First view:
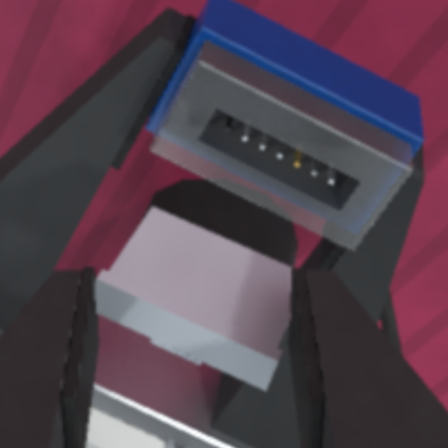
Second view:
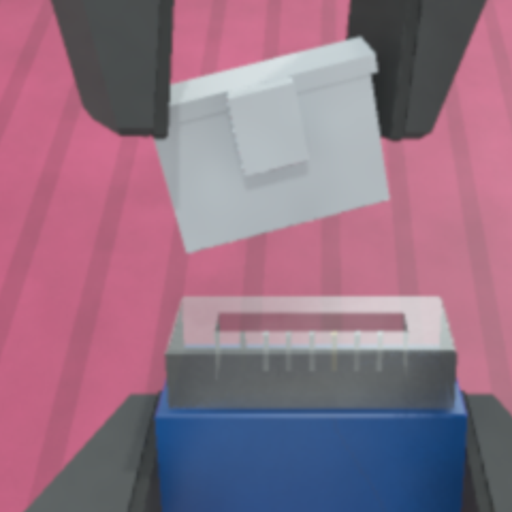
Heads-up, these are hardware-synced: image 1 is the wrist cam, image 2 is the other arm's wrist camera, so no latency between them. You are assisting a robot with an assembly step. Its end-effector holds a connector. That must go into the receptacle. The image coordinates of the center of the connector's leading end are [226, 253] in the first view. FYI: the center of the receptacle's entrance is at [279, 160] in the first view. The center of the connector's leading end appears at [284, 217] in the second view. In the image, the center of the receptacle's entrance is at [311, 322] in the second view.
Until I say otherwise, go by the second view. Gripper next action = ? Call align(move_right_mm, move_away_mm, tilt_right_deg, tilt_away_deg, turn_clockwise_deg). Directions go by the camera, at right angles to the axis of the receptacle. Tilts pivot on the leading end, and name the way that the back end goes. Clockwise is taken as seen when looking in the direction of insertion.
align(3.2, 7.9, 10, 10, 12)
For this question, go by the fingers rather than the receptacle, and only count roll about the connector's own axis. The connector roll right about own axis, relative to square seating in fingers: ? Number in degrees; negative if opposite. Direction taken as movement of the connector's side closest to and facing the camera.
-14
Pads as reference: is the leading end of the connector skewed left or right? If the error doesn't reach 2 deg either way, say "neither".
Right
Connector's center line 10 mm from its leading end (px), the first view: [201, 297]
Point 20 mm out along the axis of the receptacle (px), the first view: [270, 234]
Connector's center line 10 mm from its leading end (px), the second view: [267, 139]
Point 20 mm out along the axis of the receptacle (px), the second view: [311, 172]
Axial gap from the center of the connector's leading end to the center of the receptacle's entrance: 17 mm
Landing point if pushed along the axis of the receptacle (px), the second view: [286, 348]
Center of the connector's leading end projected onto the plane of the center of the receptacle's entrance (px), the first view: [237, 190]
